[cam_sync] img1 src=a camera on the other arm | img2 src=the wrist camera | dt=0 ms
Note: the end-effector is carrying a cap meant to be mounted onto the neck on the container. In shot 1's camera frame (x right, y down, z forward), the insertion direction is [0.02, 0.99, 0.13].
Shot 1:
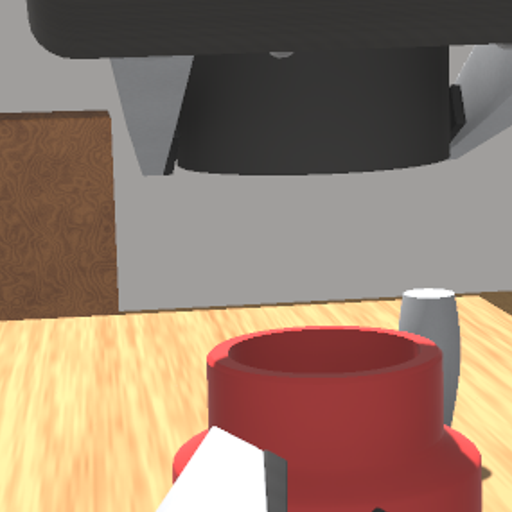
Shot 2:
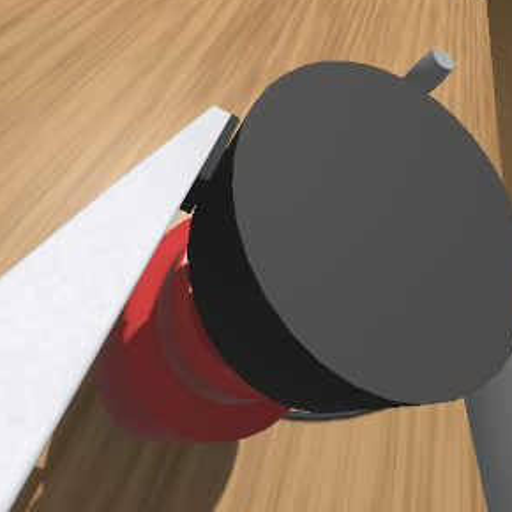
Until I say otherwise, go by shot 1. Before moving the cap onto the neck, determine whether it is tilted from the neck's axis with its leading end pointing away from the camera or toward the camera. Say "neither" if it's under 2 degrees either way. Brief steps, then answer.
If it were straight, the cap would be seen about 85° from end-on
It's seen about 84° from end-on
Its back end leans 85 - 84 = 1° toward the camera, so its leading end points away from the camera
Answer: neither

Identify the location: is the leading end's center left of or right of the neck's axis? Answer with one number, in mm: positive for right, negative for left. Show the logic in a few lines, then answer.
Leading end at (313, 160), neck at (324, 349)
Gap along the axis ≈ 38.9 mm
Pushed straight on, it lands at (317, 351)
Its miss has a component of 7.1 px left
Scale that way ≈ 4.94 px/mm
Offset = 7.1 / 4.94 = 1.4 mm
Answer: -1.4

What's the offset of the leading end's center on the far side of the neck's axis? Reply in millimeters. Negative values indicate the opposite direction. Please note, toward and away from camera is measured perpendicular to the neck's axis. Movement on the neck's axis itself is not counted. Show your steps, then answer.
Shot 1: leading end at (313, 160), neck at (324, 349)
Shot 2: leading end at (323, 244), neck at (264, 288)
Let g be the gap along the axis, d the offset away from shot 1's camera, and s the offset to the right in shot 1
s ≈ -1.4 mm
In shot 1 it looks 37.4 mm out along the axis: 0.97 g + 0.23 d = 37.4
In shot 2 it looks 13.9 mm out along the axis: 0.41 g + 0.81 d + 0.41 s = 13.9
Solving: g = 39.0 mm, d = -1.9 mm
Answer: -1.9

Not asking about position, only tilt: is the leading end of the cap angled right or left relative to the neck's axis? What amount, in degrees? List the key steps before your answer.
Leading end at (313, 160)
20 mm back along its center line: (310, 58)
If it were straight, that would be at (311, 58)
The difference has a component of 1.1 px left
At about 5.11 px/mm, that's 1.1 / 5.11 = 0.2 mm
Its back end leans asin(0.2 / 20) = 1° that way, so its leading end points right
Answer: right, 1 degree
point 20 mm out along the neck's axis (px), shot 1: (322, 252)
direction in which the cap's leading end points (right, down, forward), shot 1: [0.03, 0.99, 0.14]
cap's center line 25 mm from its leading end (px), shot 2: (392, 196)
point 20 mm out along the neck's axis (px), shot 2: (295, 266)
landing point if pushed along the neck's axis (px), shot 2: (256, 291)

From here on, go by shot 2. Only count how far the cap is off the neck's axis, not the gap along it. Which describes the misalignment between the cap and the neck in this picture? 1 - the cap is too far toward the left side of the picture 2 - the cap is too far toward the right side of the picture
1
